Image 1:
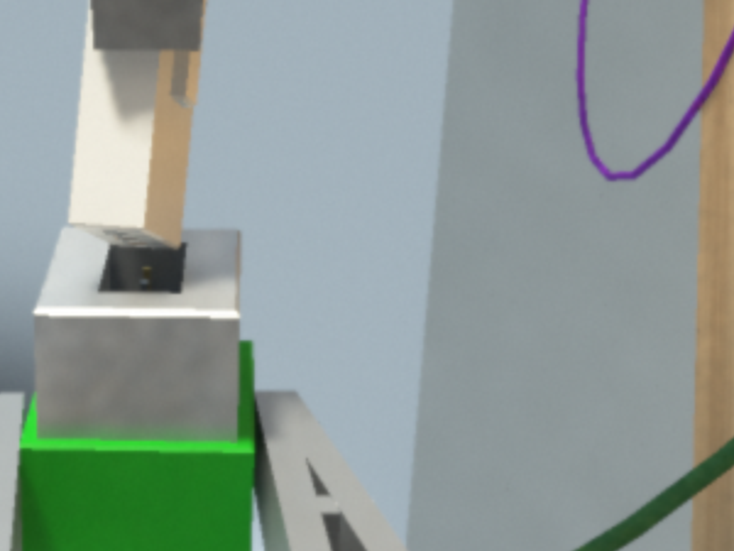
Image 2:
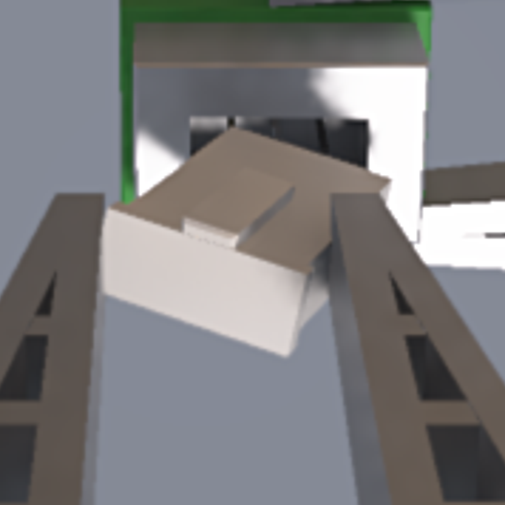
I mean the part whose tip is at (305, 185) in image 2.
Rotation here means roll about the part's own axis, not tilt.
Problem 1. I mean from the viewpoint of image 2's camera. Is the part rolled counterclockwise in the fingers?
no
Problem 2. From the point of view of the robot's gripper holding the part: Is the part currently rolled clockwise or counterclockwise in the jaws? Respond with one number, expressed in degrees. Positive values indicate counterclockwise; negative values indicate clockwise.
-12
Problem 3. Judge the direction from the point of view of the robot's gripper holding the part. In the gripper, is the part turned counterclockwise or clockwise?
clockwise
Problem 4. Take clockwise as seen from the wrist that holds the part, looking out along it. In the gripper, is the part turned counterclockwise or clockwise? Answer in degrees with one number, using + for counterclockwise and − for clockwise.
-12
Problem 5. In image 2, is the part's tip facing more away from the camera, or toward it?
away
